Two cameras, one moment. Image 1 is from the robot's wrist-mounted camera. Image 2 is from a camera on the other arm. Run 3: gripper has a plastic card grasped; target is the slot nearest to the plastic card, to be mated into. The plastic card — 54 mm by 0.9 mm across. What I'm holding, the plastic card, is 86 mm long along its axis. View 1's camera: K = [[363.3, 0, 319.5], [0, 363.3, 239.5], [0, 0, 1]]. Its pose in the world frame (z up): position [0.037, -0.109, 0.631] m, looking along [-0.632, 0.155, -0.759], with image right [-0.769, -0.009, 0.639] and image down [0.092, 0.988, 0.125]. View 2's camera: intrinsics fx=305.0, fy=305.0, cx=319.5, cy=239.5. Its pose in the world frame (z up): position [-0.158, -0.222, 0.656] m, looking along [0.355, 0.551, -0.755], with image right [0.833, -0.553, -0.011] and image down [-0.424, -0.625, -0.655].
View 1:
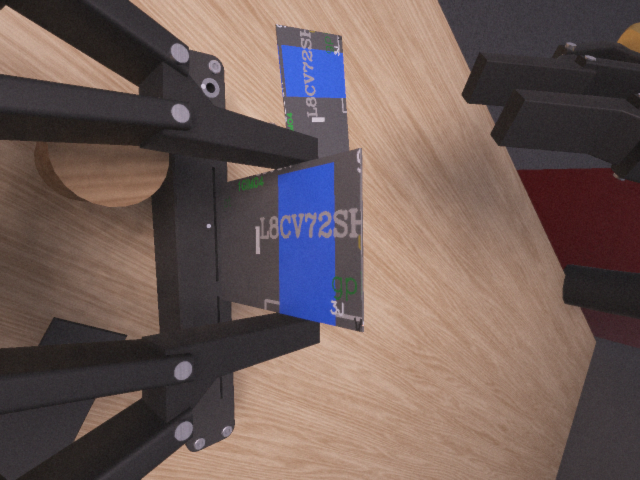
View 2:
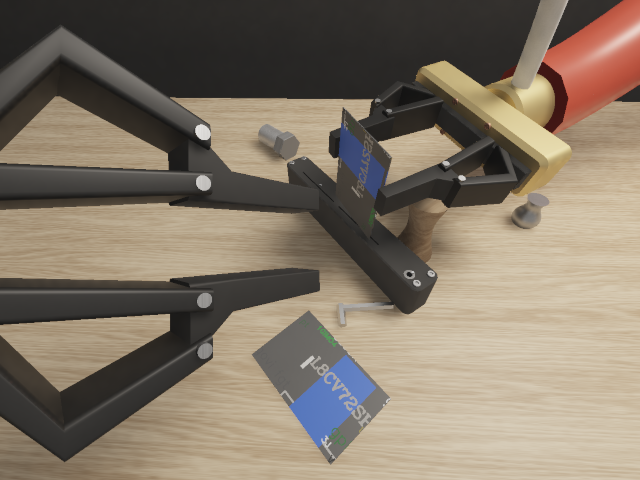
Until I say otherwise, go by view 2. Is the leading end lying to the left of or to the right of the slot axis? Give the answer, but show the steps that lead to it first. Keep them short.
Leading end at (351, 216), slot at (357, 224)
Gap along the axis ≈ 4.6 mm
Pushed straight in, it lands at (351, 219)
Its miss has a component of 6.4 px to the left
Scale that way ≈ 1.18 px/mm
Offset = 6.4 / 1.18 = 5.4 mm
=> Left

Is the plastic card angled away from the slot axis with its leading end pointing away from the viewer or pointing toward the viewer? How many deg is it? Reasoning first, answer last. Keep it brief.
If it were straight, the plastic card would be seen about 46° from end-on
It's seen about 38° from end-on
Its tail end leans 46 - 38 = 8° toward the viewer, so its leading end points away from the viewer
=> 8° away

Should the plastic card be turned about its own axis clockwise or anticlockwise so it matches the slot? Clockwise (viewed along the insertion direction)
Anticlockwise

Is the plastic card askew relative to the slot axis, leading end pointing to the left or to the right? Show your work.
Leading end at (351, 216)
50 mm back along its center line: (358, 173)
If it were straight, that would be at (356, 166)
The difference has a component of 3.0 px to the right
At about 1.4 px/mm, that's 3.0 / 1.4 = 2.1 mm
Its tail end leans asin(2.1 / 50) = 2° that way, so its leading end points to the left
=> Left

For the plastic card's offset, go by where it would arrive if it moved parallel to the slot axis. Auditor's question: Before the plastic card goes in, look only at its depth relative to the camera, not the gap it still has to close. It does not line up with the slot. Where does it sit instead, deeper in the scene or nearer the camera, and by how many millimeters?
Deeper in the scene, 4.8 mm

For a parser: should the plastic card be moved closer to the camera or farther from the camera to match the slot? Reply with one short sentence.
It should be moved closer to the camera.
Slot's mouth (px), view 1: (215, 225)
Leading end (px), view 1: (221, 241)
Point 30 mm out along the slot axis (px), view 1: (246, 232)
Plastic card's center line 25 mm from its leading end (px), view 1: (250, 241)
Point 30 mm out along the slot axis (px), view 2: (360, 197)
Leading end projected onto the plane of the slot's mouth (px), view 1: (217, 240)
